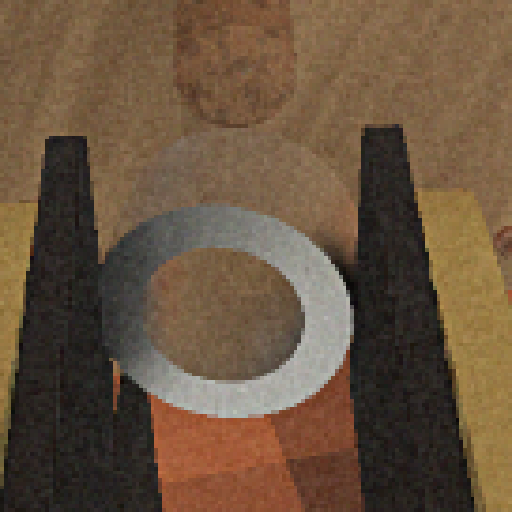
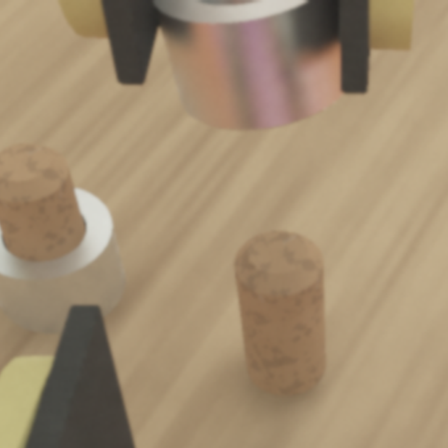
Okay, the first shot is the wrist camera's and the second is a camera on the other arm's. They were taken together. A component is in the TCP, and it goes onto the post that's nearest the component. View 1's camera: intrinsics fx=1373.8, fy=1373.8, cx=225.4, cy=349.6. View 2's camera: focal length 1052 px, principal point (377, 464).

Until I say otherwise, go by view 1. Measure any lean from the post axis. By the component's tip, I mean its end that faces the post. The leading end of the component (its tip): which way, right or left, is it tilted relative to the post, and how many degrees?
Right, 8.1°
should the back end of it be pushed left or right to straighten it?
right
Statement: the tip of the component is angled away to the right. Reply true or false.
true
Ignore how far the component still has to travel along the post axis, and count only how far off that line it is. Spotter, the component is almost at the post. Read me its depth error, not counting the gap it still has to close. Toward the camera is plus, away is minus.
+1.9 mm
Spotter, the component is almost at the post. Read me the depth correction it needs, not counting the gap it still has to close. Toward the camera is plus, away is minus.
-1.9 mm
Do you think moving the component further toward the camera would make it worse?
Yes
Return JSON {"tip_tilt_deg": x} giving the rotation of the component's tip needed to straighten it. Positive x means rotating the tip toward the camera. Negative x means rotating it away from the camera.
{"tip_tilt_deg": 8.1}
